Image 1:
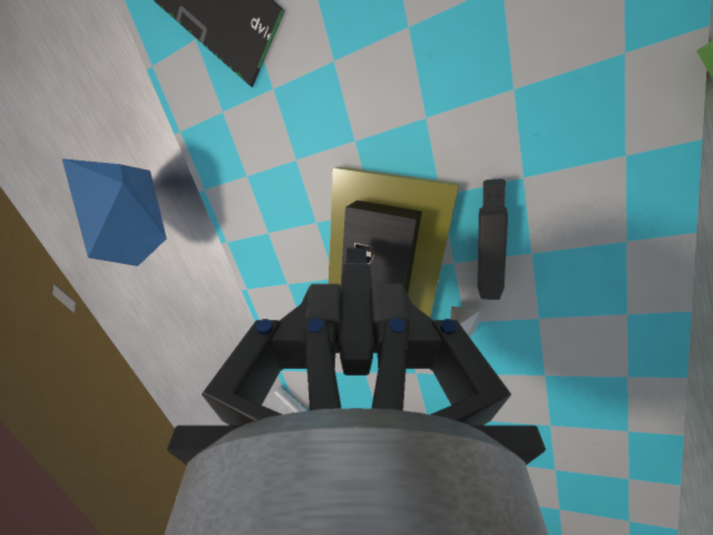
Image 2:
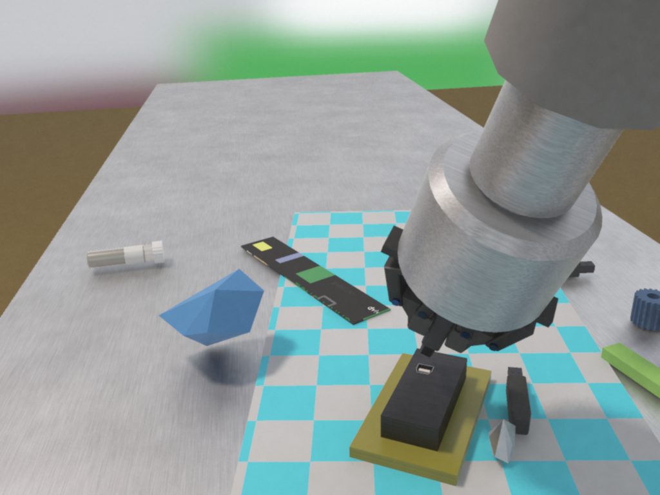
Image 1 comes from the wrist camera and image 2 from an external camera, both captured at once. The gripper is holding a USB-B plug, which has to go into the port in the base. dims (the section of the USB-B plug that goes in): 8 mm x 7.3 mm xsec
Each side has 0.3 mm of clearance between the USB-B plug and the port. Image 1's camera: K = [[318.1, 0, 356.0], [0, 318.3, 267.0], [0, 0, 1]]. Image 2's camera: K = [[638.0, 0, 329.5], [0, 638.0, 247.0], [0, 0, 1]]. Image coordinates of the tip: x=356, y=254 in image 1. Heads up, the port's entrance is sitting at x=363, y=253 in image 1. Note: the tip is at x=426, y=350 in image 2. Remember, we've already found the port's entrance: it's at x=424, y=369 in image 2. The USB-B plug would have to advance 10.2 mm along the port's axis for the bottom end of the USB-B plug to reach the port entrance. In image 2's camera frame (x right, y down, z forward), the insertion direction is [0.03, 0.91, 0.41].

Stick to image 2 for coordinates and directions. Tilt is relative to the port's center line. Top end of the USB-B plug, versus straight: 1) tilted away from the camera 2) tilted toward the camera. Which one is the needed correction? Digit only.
1
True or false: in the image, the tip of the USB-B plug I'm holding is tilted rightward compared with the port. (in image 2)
False
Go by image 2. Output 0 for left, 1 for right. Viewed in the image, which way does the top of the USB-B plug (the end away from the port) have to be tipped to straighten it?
0
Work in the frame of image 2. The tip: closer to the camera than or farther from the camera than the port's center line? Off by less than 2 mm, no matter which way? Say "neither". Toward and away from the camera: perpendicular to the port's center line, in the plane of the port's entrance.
Farther
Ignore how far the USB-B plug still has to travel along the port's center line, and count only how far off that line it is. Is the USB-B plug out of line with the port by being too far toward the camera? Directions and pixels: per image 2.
No
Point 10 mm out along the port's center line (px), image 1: x=355, y=262
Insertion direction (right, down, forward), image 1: [0.35, -0.39, 0.85]
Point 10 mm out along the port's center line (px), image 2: x=424, y=354
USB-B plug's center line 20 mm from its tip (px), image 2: x=437, y=332
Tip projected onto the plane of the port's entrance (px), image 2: x=426, y=365
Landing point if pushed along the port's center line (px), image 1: x=364, y=246
